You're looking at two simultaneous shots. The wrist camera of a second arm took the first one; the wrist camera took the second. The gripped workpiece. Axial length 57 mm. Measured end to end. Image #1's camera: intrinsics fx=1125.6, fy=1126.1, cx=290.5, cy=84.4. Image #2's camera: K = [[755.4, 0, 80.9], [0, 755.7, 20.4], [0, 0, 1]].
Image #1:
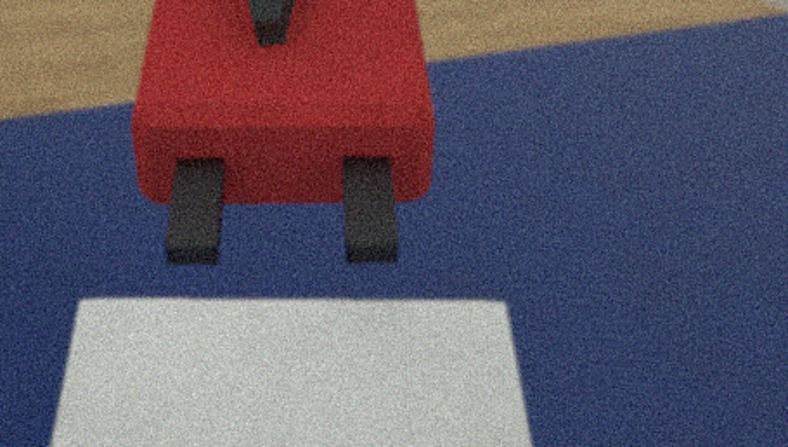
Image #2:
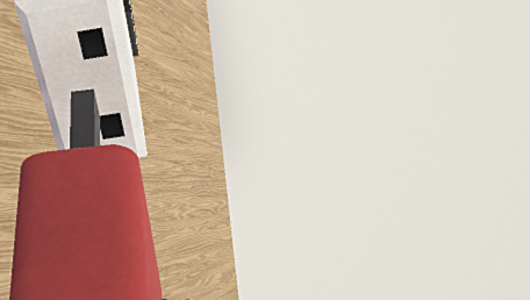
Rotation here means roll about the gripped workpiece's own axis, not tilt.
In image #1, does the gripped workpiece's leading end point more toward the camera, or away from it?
toward
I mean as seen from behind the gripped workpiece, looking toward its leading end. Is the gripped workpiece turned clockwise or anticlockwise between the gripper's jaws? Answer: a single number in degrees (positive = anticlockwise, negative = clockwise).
8
